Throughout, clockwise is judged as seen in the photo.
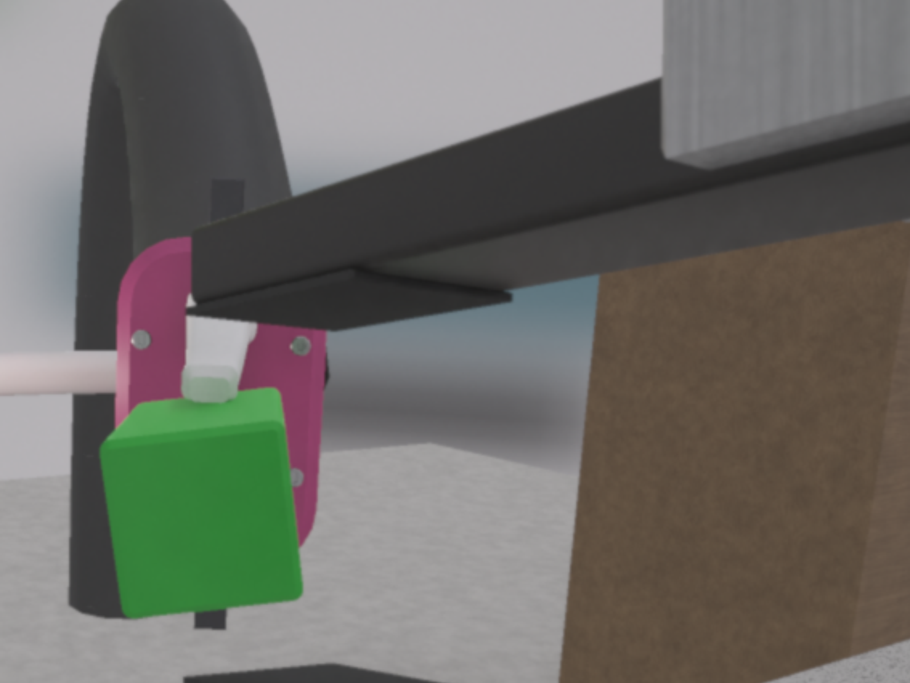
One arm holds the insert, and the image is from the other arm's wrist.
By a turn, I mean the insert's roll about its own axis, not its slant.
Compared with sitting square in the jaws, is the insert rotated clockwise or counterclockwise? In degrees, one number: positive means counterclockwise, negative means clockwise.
9
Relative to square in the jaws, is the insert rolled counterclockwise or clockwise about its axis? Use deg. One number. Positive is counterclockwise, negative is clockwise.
9
